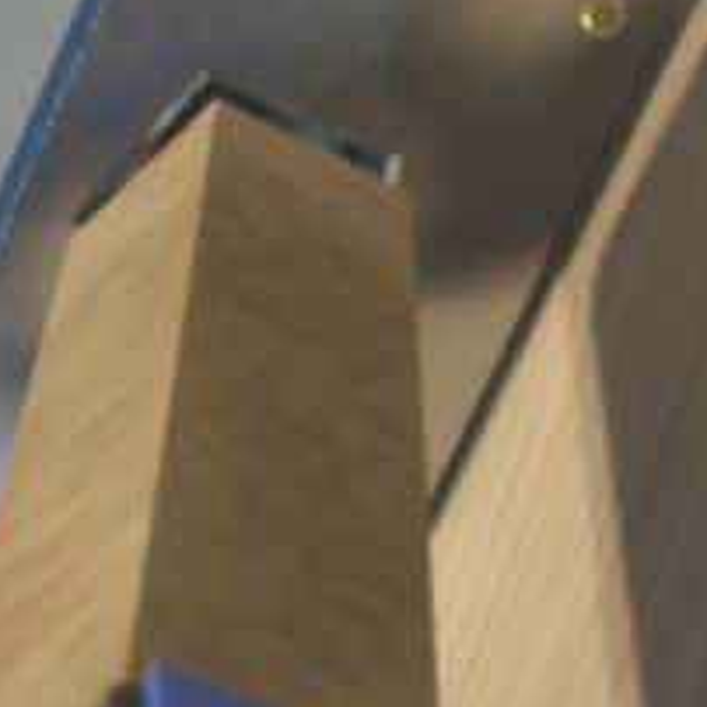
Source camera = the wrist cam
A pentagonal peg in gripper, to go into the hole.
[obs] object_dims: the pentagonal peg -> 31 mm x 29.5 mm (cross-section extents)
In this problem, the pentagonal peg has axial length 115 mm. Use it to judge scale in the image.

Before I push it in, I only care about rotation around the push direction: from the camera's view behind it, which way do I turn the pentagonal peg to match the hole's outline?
Counterclockwise
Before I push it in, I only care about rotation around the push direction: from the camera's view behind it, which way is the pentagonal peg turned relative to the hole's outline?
Clockwise
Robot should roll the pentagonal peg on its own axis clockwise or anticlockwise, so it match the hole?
anticlockwise
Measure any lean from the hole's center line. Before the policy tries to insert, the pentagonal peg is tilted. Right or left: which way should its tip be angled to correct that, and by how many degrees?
Left, 5 degrees
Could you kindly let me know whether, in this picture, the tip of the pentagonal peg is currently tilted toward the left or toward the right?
The tip is tilted toward the right.
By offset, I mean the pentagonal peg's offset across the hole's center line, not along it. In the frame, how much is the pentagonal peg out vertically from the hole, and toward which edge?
1.0 mm, toward the top edge
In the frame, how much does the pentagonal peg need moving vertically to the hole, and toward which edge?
1.0 mm, toward the bottom edge
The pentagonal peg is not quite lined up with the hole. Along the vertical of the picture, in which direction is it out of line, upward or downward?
Upward
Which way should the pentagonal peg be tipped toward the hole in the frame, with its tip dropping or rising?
dropping
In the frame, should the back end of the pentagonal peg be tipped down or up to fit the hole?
up
